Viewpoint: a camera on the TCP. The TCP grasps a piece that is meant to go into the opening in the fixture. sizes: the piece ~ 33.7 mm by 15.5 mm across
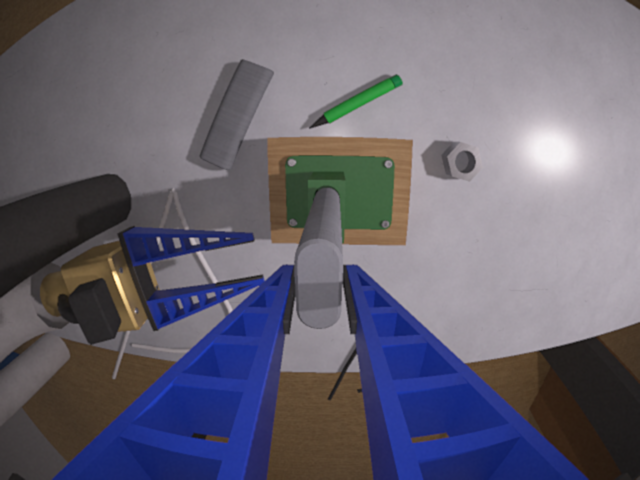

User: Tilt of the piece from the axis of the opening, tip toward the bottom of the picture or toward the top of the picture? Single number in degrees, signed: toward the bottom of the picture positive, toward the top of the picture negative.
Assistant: 0
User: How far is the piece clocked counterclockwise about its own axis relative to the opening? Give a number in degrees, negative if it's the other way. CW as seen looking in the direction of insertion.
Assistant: 0
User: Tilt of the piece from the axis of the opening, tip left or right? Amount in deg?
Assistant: 0 deg
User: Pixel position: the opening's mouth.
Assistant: (326, 212)
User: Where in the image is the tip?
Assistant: (326, 213)
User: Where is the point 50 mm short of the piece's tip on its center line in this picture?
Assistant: (324, 240)
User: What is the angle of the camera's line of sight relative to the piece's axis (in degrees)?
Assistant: 14 deg
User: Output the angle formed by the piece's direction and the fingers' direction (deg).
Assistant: 3 deg
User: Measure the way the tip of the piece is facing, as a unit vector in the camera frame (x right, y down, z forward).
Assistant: [0.05, -0.33, 0.94]
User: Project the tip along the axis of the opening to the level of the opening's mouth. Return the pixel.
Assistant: (327, 212)
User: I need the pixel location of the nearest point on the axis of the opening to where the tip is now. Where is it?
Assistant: (326, 213)
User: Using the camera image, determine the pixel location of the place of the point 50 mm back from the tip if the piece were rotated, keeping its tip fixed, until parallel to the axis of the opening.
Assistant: (323, 240)
